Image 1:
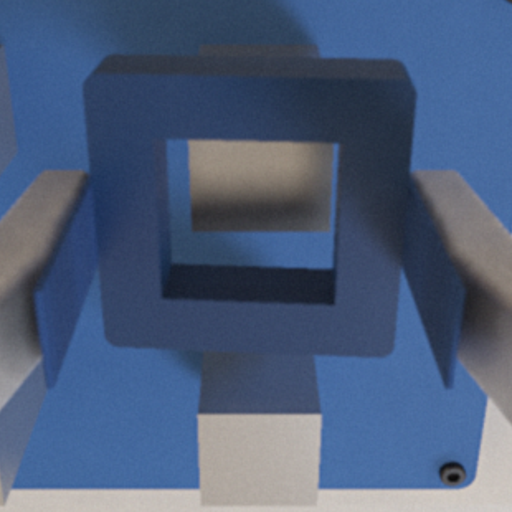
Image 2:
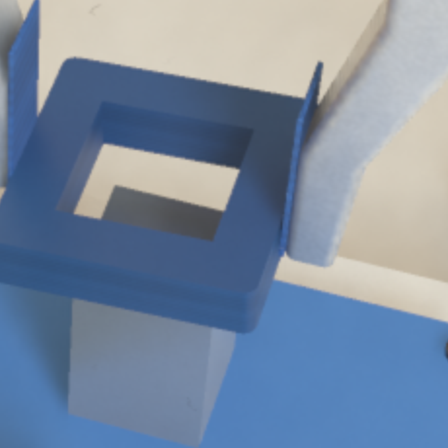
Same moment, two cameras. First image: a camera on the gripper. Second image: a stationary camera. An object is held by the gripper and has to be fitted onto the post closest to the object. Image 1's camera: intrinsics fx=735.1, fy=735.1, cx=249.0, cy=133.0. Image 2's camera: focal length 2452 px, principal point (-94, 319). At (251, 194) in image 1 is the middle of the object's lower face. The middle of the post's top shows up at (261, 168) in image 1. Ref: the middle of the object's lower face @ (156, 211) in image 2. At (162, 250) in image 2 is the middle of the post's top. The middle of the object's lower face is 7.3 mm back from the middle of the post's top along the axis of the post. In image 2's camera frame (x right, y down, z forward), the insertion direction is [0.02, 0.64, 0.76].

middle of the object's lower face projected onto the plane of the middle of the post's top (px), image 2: (153, 248)
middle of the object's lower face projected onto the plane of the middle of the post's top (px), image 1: (251, 169)

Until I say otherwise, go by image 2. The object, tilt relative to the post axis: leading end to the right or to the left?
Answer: right

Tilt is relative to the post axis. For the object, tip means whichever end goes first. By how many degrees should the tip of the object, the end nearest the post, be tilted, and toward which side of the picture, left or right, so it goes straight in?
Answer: 4° to the left
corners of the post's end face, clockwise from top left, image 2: (114, 184), (250, 217), (213, 319), (73, 284)
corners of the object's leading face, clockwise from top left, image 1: (99, 53), (407, 58), (386, 318), (119, 308)
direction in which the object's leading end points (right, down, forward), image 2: [0.08, 0.66, 0.75]
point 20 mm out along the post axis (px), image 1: (263, 245)

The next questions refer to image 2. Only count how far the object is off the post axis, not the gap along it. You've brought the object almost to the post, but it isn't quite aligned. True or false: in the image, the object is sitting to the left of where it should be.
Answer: True
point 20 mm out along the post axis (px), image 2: (171, 147)
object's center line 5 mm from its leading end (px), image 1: (249, 212)
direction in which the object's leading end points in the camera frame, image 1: [0.06, -0.37, 0.93]
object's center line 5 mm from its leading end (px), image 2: (156, 185)

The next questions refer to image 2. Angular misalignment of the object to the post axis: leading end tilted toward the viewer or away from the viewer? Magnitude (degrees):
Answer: toward, 1 deg
